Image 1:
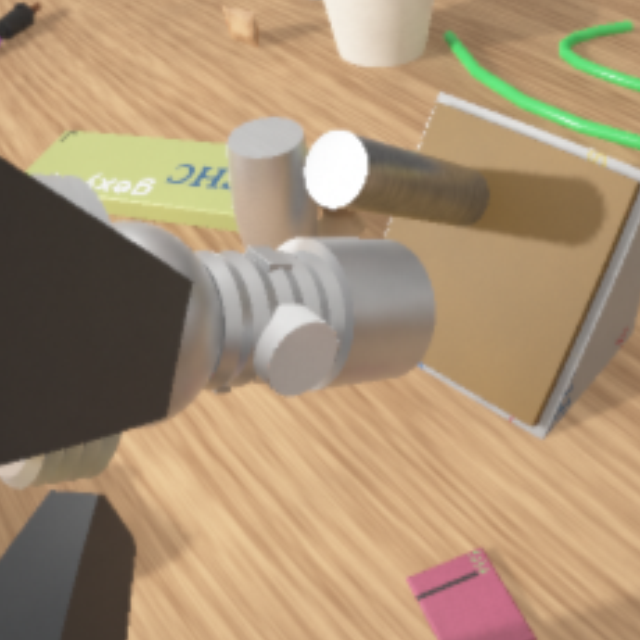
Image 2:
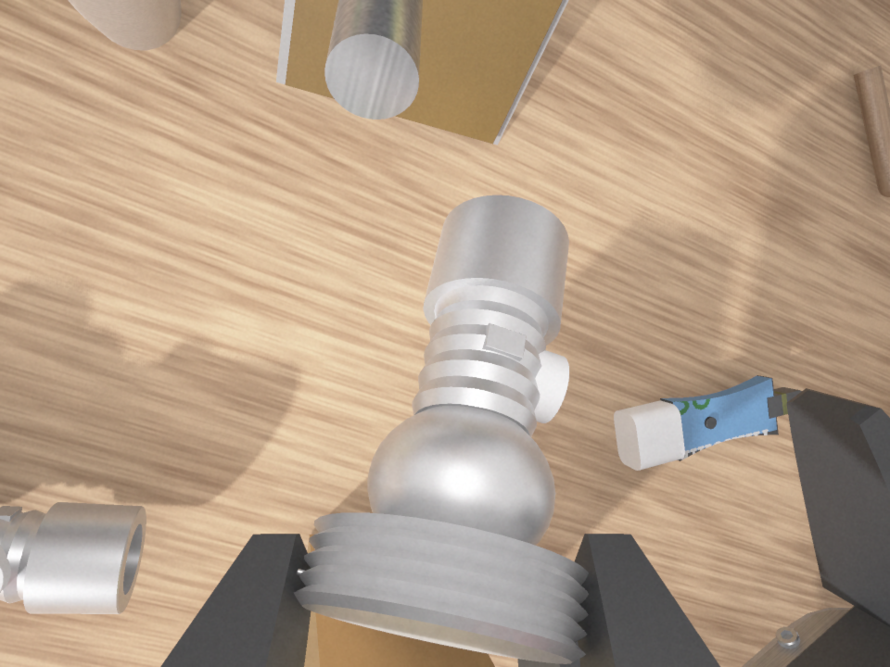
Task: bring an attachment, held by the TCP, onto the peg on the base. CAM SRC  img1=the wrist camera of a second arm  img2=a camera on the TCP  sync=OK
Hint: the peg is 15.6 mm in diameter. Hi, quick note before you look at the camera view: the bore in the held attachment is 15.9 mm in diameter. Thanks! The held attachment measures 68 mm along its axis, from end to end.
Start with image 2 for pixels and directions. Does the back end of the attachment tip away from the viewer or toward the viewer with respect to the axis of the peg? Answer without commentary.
Away
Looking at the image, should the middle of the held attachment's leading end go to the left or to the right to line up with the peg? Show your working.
Leading end at [504, 239], peg at [372, 79]
Gap along the axis ≈ 12.3 mm
Pushed straight on, it lands at [501, 194]
Its miss has a component of 129.4 px to the right
Scale that way ≈ 5.43 px/mm
Offset = 129.4 / 5.43 = 23.8 mm
So: Left
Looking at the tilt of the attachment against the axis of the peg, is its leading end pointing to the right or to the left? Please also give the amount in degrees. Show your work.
Leading end at [504, 239]
50 mm back along its center line: [459, 498]
If it were straight, that would be at [523, 497]
The difference has a component of 62.4 px to the left
At about 6.87 px/mm, that's 62.4 / 6.87 = 9.1 mm
Its back end leans asin(9.1 / 50) = 10° that way, so its leading end points to the right
So: 10° right
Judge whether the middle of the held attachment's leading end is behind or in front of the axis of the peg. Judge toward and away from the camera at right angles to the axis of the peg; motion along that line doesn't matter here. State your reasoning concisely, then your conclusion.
Image 2: leading end at [504, 239], peg at [372, 79]
Image 1: leading end at [384, 309], peg at [334, 168]
Let g be the gap along the axis, d the offset away from image 2's camera, and s the offset to the right in image 2
s ≈ 23.8 mm
In image 2 it looks 23.3 mm out along the axis: 0.55 g + 0.82 d - 0.17 s = 23.3
In image 1 it looks -13.4 mm out along the axis: 0.62 g - 0.1 d - 0.78 s = -13.4
Solving: g = 12.4 mm, d = 25.1 mm
So: Behind
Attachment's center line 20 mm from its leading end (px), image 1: [293, 315]
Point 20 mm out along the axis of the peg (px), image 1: [268, 154]
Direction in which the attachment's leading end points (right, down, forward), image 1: [0.69, 0.01, 0.72]
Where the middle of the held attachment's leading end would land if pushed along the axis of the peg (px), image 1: [421, 308]
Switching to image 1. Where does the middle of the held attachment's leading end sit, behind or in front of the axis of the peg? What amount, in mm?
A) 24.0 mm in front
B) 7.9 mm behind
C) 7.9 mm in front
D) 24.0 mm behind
A
